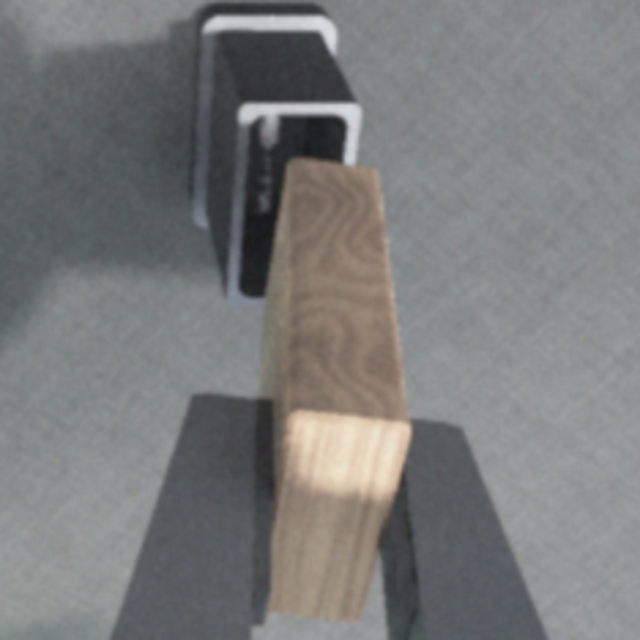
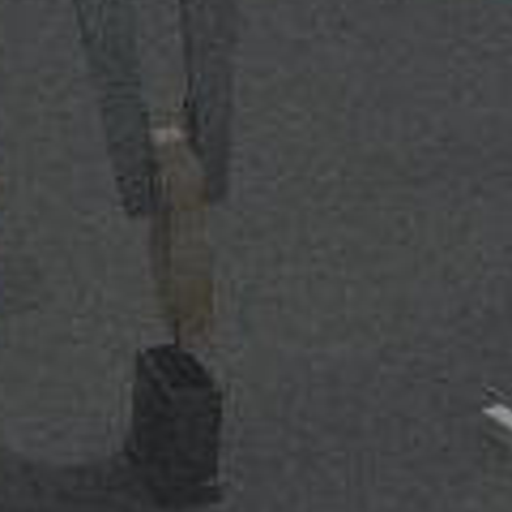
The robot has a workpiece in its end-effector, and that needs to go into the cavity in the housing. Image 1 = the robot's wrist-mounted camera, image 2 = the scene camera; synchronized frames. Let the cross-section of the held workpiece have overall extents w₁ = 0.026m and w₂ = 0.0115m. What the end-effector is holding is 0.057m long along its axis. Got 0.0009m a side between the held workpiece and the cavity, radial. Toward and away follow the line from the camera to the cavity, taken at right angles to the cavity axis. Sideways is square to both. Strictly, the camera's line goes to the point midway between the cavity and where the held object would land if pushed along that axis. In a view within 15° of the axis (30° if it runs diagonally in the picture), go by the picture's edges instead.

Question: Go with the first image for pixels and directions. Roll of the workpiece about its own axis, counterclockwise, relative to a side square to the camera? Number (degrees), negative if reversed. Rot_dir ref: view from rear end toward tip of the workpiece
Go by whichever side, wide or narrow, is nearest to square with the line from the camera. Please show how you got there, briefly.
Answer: Across its tip, its midline runs from (278, 247) to (355, 256)
Square to the camera, that would run from (278, 254) to (356, 249)
So it's rolled about 12° clockwise
Answer: -12
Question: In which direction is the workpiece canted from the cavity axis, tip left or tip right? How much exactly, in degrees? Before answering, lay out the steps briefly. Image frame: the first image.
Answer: Tip at (317, 251)
50 mm back along its center line: (326, 485)
If it were straight, that would be at (403, 484)
The difference has a component of 72.6 px left
At about 9.8 px/mm, that's 72.6 / 9.8 = 7.4 mm
Its rear end leans asin(7.4 / 50) = 9° that way, so its tip points right
Answer: right, 9°
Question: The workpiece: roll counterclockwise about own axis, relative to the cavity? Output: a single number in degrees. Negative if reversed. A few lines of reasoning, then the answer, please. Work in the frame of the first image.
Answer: Across its tip, its midline runs from (278, 247) to (355, 256)
Matched to the cavity, that would run from (278, 249) to (356, 254)
So it's rolled about 4° clockwise
Answer: -4
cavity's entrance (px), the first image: (291, 209)
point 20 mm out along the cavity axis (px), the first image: (316, 280)
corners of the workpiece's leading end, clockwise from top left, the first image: (293, 160), (374, 170), (339, 336), (264, 326)
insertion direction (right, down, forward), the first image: [-0.10, -0.61, 0.79]
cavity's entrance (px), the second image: (179, 367)
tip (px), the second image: (186, 327)
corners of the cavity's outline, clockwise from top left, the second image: (141, 346), (184, 343), (218, 388), (174, 392)
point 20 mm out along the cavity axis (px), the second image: (183, 303)
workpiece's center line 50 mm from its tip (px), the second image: (171, 169)
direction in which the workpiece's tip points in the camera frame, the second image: [0.11, 0.95, 0.28]
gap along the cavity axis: 12.4 mm
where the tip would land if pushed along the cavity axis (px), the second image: (183, 366)
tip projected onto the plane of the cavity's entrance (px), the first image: (301, 209)
